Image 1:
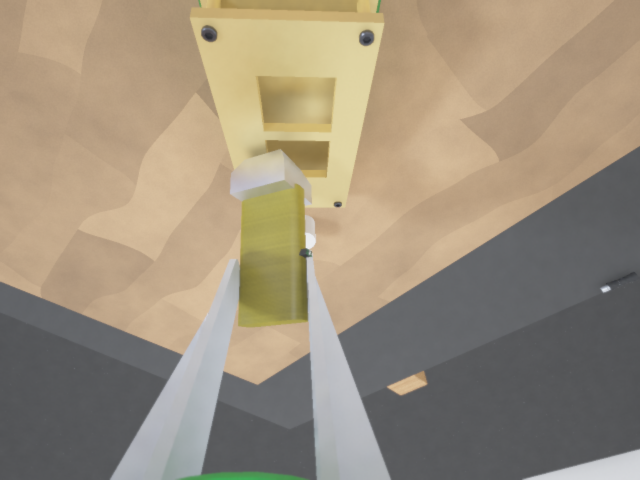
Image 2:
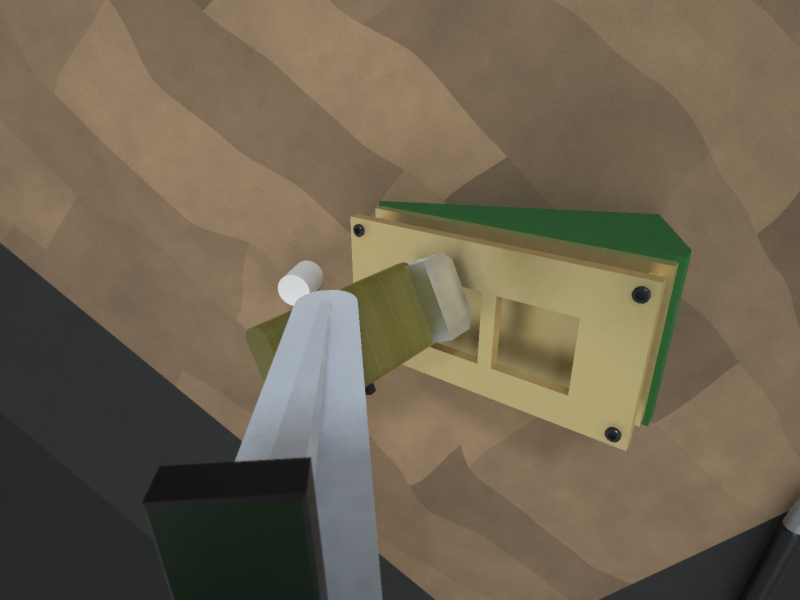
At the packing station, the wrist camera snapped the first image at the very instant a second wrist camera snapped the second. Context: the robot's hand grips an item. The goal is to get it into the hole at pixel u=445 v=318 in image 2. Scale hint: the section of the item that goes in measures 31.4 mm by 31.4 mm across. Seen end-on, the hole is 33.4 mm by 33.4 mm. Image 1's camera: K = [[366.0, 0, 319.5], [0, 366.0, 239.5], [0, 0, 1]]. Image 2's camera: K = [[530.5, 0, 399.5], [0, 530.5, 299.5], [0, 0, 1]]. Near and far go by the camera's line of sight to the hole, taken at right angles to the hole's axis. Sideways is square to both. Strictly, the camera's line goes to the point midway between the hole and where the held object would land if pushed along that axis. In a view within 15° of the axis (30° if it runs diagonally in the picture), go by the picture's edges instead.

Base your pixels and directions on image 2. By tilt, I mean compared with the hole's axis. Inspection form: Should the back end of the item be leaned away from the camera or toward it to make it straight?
The back end should be leaned 5° toward the camera.
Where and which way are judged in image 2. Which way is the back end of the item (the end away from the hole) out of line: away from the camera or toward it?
Away from the camera
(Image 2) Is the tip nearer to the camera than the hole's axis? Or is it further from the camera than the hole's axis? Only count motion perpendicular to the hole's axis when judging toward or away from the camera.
nearer
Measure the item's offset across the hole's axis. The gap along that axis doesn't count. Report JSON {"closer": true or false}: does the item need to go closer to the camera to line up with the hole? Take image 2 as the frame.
{"closer": false}
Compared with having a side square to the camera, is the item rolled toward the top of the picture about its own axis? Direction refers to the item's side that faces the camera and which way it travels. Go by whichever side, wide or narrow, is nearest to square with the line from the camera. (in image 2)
no
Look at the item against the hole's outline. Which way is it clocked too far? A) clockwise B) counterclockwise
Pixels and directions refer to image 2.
B
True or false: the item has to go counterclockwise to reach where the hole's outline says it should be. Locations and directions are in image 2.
False.
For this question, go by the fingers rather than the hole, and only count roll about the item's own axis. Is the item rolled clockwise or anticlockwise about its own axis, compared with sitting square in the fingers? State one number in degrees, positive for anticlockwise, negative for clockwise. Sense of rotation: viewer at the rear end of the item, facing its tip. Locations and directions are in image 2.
26
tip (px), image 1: (272,164)
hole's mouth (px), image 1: (298,160)
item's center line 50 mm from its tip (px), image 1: (272,251)
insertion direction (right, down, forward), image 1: [-0.02, -0.91, 0.41]
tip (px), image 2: (441,289)
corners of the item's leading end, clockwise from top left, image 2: (414,270), (452,259), (470,310), (432,317)
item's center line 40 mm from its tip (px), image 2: (375,324)
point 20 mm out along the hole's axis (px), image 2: (418,336)
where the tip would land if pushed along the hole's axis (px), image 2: (444,288)
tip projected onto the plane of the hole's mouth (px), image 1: (272,161)
